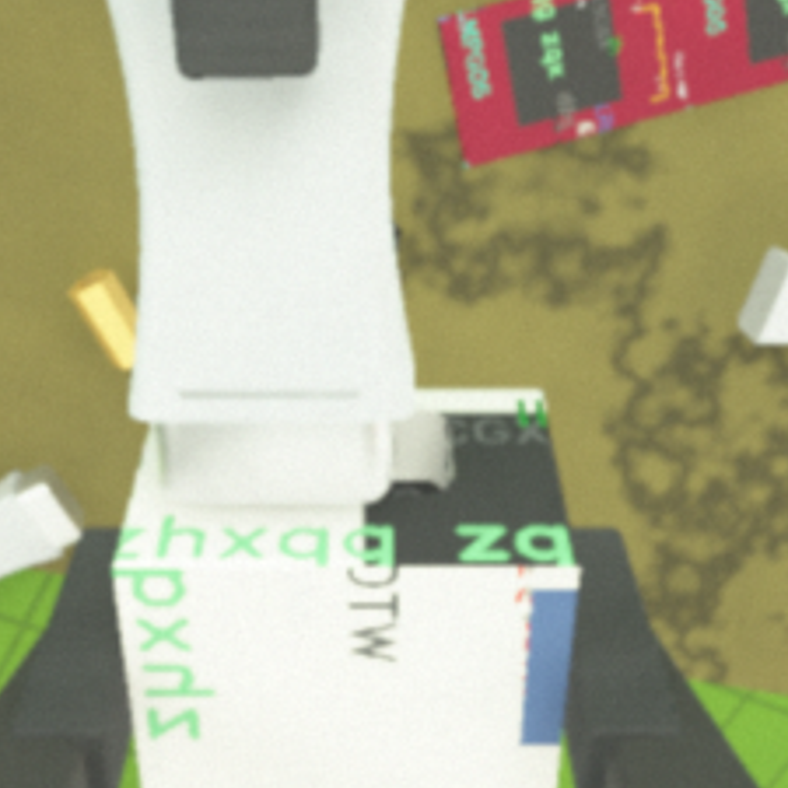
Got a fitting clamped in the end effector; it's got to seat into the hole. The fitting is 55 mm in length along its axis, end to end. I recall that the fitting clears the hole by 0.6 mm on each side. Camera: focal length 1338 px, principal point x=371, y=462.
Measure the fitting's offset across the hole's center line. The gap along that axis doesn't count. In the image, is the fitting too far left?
Yes
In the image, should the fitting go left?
No
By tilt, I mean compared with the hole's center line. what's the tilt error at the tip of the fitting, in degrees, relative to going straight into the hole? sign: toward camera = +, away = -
+4°
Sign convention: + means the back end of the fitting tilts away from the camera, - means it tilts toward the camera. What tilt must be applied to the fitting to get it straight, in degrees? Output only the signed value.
-4
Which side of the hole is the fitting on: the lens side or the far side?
the lens side
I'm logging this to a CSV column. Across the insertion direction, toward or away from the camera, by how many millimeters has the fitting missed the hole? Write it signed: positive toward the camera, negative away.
5.5
